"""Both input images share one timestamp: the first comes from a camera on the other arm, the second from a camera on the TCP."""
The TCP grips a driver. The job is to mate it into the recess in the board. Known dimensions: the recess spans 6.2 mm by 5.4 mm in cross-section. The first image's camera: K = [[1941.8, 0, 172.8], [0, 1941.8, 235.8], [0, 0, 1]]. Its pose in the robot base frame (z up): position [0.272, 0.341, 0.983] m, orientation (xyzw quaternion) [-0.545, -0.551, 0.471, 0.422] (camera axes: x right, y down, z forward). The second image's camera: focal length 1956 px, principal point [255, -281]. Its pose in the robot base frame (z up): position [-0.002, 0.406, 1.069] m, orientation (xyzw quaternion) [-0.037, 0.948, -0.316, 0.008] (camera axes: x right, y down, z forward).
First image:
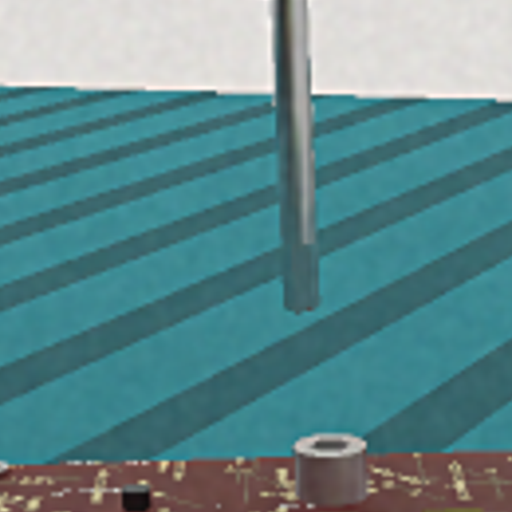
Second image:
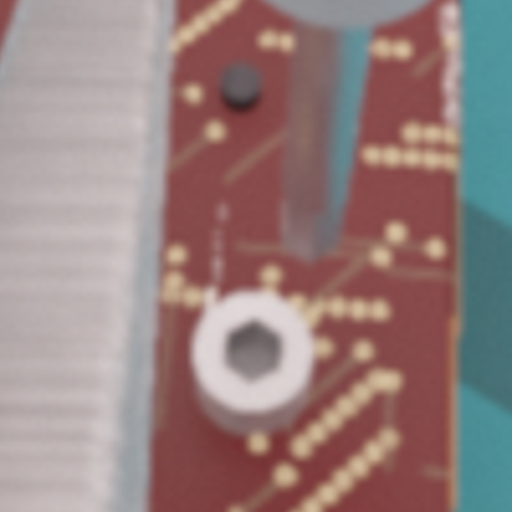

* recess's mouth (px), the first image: [330, 445]
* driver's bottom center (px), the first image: [302, 308]
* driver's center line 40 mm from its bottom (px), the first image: [290, 34]
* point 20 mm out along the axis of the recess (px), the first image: [325, 311]
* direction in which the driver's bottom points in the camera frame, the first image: [0.05, 0.98, 0.19]
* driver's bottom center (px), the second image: [309, 233]
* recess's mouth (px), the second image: [253, 350]
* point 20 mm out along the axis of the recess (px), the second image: [254, 266]
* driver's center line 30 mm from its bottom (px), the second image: [328, 64]
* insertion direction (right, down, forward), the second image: [-0.01, 0.60, 0.80]
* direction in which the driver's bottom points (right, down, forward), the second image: [-0.02, 0.60, 0.80]
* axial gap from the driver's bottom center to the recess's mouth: 19 mm
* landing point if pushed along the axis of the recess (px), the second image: [303, 317]
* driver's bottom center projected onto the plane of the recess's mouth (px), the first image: [306, 437]
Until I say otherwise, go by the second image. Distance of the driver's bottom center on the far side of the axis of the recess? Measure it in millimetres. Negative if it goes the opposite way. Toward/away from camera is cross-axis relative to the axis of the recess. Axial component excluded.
3
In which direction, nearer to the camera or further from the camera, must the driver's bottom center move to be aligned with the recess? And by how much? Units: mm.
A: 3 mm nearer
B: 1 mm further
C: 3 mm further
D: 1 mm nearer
A
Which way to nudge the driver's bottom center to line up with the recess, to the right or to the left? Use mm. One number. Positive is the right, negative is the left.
-4
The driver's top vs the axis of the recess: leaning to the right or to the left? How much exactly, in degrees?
right, 1 degree
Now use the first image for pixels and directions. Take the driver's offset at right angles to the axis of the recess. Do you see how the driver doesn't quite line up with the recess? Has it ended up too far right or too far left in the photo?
It's ended up too far left.
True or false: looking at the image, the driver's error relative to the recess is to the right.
False
